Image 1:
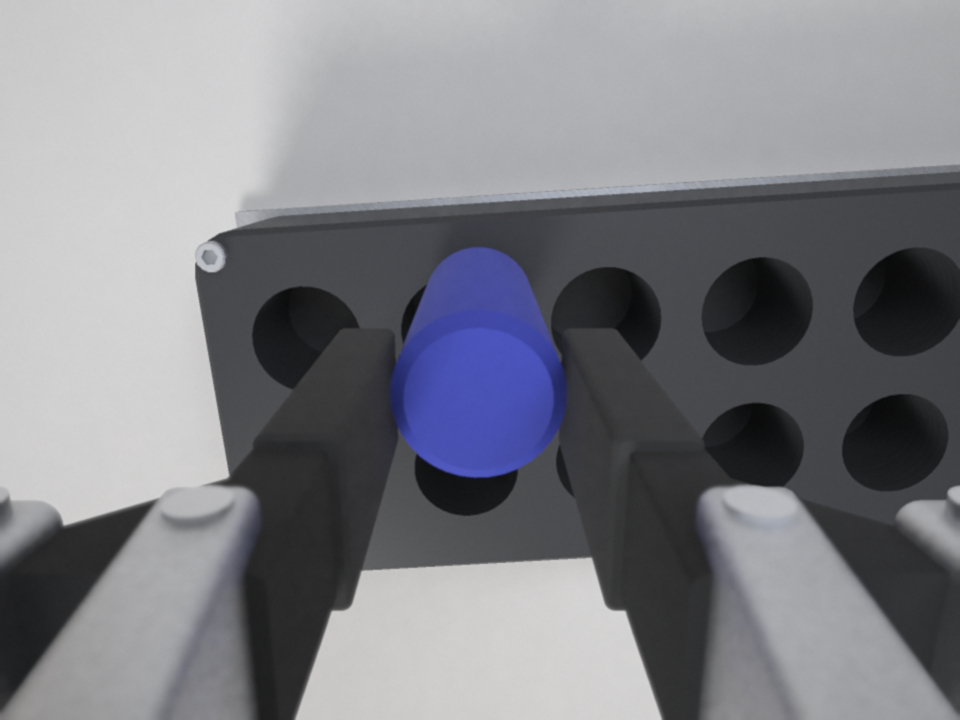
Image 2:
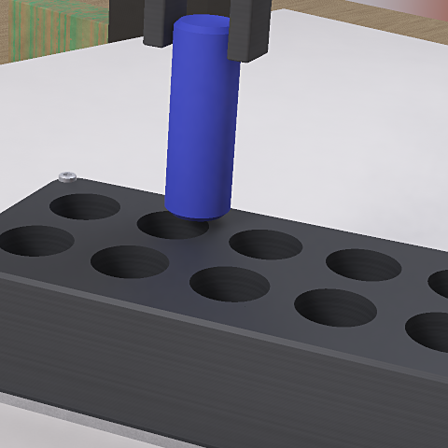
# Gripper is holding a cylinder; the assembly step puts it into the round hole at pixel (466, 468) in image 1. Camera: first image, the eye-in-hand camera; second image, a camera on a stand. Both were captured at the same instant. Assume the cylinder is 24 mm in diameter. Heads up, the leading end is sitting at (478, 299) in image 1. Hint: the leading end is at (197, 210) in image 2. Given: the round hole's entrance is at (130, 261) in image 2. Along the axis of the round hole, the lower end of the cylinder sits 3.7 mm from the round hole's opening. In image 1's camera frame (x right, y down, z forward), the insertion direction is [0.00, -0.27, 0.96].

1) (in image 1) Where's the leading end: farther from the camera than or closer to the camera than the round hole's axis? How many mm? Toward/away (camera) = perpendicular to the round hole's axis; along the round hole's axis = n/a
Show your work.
Image 1: leading end at (478, 299), round hole at (466, 468)
Image 2: leading end at (197, 210), round hole at (130, 261)
Let g be the gap along the axis, d the offset away from image 1's camera, and s the offset to the right in image 1
s ≈ 1.8 mm
In image 1 it looks -38.3 mm out along the axis: 0.41 g + 0.91 d - 0.01 s = -38.3
In image 2 it looks 18.9 mm out along the axis: 0.91 g - 0.36 d - 0.21 s = 18.9
Solving: g = 3.9 mm, d = -43.8 mm
Final answer: closer, 43.8 mm
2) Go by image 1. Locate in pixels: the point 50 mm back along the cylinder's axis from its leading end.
(478, 358)
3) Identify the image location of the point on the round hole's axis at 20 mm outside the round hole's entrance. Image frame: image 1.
(464, 506)
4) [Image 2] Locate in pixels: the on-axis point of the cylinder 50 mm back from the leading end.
(205, 78)
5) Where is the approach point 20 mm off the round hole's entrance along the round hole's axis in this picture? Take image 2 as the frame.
(132, 205)
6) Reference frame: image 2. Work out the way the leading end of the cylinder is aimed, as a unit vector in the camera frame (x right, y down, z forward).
[-0.07, 0.96, 0.28]
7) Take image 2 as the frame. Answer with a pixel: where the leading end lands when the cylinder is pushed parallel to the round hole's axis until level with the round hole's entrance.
(196, 220)
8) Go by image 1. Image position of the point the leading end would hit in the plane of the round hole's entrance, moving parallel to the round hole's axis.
(478, 296)
